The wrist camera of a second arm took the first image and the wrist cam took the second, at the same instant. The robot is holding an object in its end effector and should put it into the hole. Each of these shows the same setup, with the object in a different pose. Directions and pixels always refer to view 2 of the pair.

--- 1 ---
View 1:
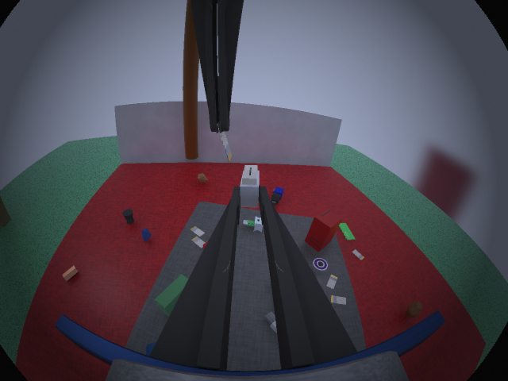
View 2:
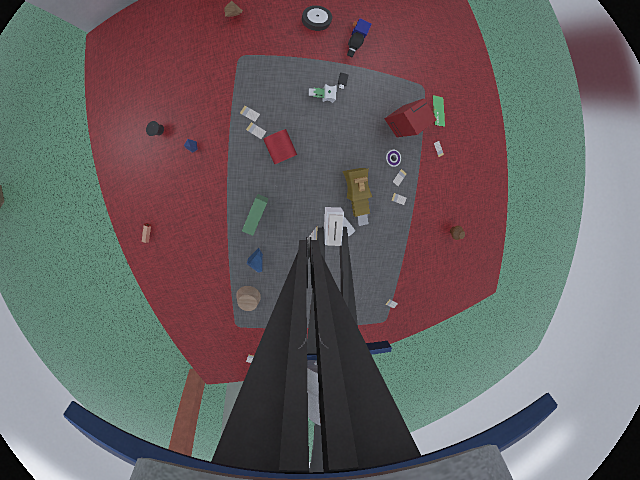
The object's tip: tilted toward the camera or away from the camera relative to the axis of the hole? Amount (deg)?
Away, 4.4 deg

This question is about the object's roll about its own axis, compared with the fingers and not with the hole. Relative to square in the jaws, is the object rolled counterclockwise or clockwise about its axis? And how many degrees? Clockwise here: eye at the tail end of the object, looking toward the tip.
Clockwise, 0.1 deg
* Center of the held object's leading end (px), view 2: (316, 235)
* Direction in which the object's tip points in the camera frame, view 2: [0.22, -0.30, 0.93]

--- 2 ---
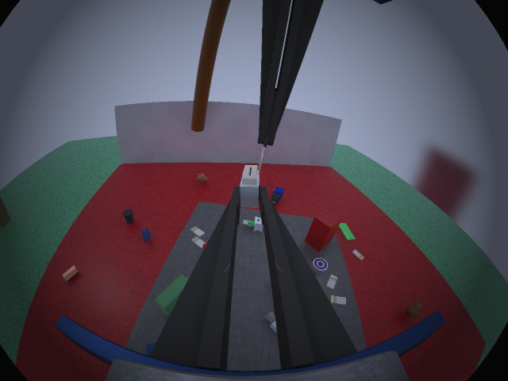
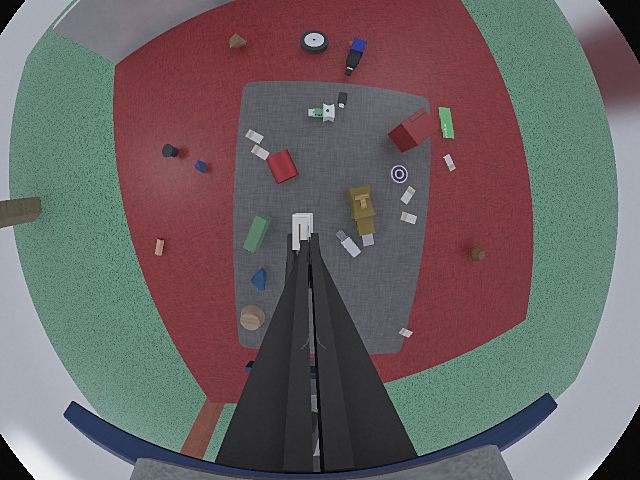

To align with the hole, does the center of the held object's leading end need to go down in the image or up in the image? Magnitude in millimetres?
Up, 0.2 mm

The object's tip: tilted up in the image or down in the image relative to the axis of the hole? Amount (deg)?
Up, 8.5 deg

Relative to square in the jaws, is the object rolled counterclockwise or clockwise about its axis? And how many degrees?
0.0 deg
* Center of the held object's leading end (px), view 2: (308, 235)
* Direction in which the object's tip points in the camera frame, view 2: [-0.02, -0.32, 0.95]

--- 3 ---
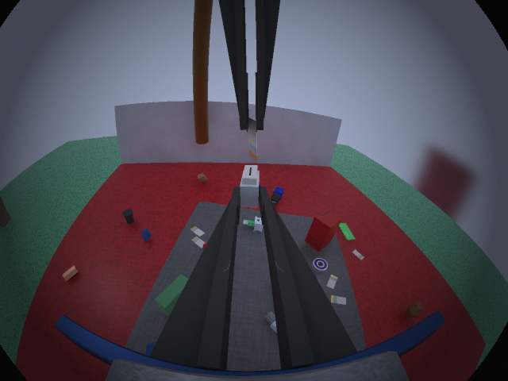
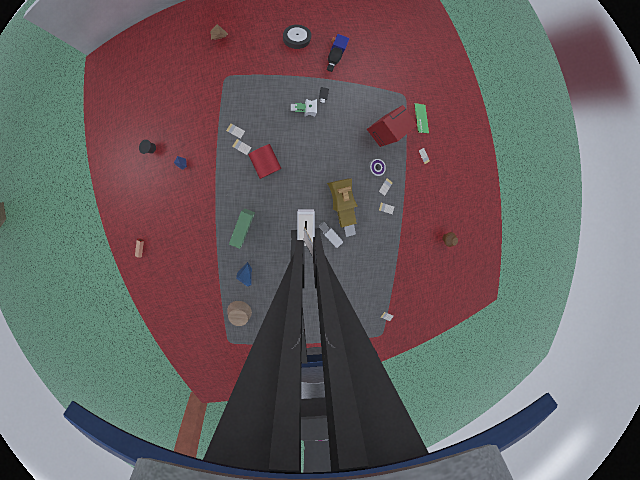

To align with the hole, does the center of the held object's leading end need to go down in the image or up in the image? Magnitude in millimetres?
Up, 0.8 mm

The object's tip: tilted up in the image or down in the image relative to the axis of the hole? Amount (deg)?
Up, 5.9 deg

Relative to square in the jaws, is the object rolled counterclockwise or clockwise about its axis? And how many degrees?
Counterclockwise, 26.6 deg
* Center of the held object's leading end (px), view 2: (308, 235)
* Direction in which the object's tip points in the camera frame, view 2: [-0.02, -0.32, 0.95]

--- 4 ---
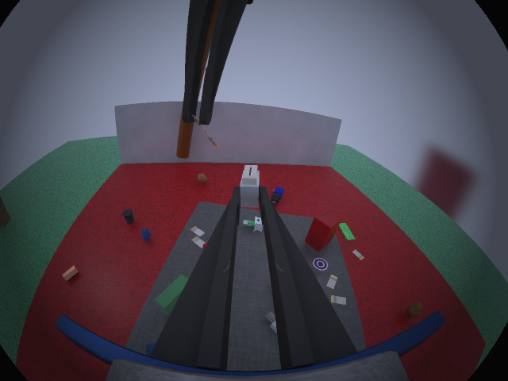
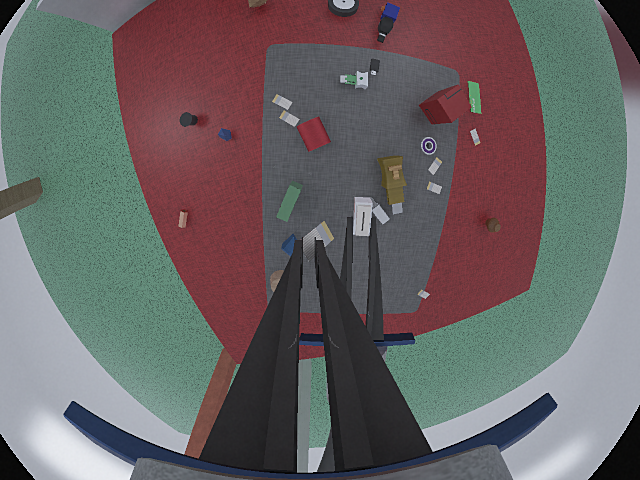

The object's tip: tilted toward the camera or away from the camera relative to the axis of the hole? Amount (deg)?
Toward, 11.8 deg
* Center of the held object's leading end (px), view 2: (329, 229)
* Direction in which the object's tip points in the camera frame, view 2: [0.59, -0.49, 0.64]
